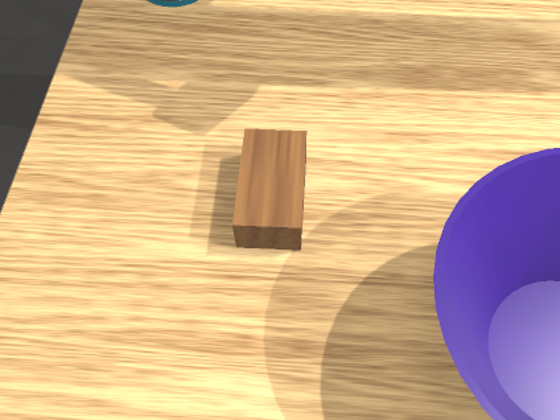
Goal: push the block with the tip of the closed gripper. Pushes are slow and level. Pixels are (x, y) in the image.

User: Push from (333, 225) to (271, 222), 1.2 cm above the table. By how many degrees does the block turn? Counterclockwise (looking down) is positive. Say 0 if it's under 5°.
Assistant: -35
